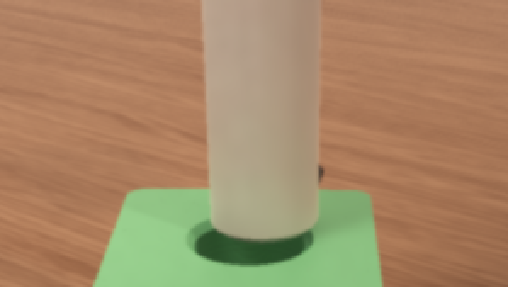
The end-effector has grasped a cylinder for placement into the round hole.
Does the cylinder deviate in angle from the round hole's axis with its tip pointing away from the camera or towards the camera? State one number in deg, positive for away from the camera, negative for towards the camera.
-1
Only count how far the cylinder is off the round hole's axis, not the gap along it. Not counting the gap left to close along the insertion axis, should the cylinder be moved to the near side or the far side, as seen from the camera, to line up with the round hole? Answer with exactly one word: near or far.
near
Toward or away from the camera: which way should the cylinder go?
Toward the camera
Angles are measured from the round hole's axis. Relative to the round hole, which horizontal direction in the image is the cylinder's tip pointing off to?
Right
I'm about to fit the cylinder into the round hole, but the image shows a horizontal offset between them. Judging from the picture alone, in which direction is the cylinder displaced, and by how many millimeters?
Right, 3.5 mm.
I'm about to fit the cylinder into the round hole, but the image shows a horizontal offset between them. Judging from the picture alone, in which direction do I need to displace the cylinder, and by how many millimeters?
Left, 3.5 mm.
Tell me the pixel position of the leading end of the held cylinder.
(264, 223)
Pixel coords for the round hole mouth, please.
(249, 237)
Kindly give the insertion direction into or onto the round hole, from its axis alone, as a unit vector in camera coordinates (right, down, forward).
[0.04, 0.84, 0.55]
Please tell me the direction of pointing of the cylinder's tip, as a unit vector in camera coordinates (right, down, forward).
[0.06, 0.84, 0.54]
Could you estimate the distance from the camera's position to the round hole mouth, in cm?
26.2 cm
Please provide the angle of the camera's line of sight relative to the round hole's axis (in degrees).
66
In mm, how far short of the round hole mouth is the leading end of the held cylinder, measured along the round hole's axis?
1.0 mm
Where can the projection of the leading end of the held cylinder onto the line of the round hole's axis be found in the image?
(249, 234)
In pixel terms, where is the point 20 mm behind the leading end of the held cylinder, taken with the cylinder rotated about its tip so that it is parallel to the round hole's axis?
(265, 143)
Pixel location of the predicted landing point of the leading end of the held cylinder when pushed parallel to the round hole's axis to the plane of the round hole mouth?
(264, 226)
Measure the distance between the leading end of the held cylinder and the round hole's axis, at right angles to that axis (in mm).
7.5
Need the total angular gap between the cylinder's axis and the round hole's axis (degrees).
2
